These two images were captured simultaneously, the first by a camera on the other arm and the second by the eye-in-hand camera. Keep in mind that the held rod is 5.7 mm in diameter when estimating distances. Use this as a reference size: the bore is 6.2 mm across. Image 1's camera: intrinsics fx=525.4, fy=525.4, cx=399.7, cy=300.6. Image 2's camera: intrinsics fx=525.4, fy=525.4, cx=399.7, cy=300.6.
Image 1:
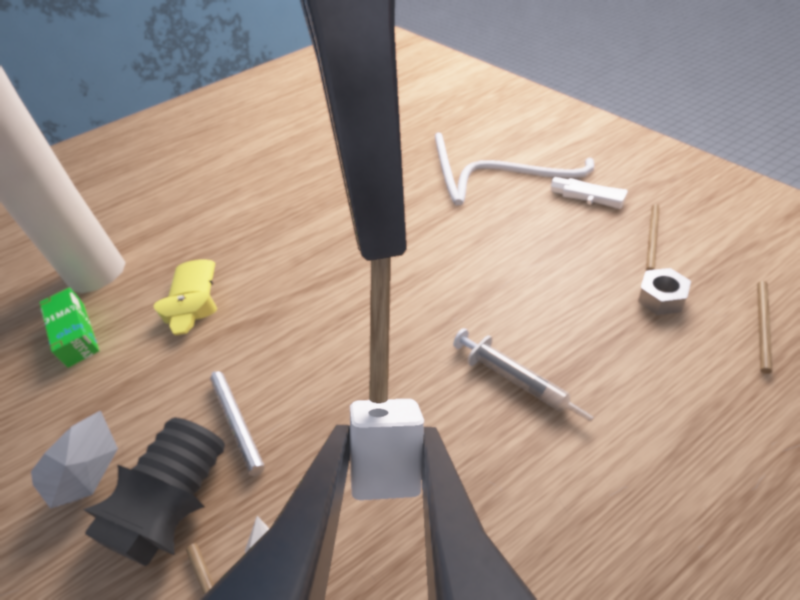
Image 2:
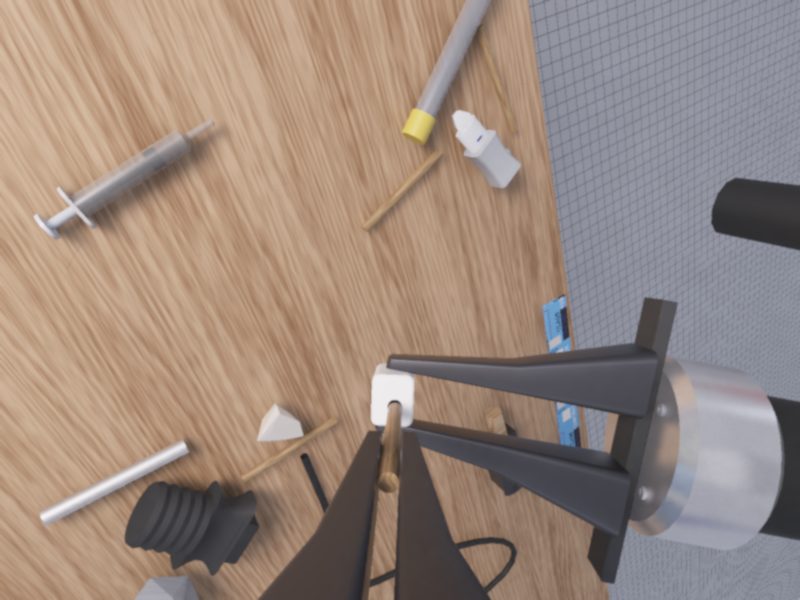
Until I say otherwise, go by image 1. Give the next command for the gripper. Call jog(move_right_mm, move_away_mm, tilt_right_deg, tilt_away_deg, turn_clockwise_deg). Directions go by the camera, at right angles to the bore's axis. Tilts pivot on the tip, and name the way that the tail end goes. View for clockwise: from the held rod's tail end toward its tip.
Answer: jog(0.0, 0.1, 0, 0, 0)
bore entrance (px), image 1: (378, 412)
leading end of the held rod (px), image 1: (378, 399)
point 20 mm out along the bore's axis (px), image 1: (379, 348)
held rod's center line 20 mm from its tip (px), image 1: (379, 334)
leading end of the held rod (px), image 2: (394, 409)
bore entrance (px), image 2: (394, 406)
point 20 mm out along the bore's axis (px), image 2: (393, 421)
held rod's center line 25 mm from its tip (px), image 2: (393, 429)
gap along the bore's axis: 4.2 mm
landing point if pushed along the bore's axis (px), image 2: (395, 407)
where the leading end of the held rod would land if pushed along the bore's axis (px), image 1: (378, 412)
